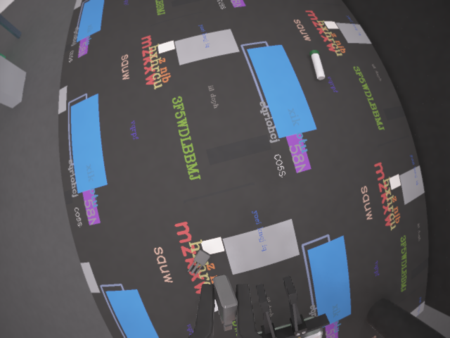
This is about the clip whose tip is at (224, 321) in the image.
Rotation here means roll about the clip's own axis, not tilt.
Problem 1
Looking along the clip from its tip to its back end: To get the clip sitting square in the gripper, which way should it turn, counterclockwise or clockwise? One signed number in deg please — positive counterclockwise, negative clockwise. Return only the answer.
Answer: 17
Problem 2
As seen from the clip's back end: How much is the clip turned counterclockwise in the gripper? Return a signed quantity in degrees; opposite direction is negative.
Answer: 17
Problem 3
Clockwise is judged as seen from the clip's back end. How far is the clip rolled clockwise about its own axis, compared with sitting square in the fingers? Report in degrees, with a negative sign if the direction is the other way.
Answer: -17
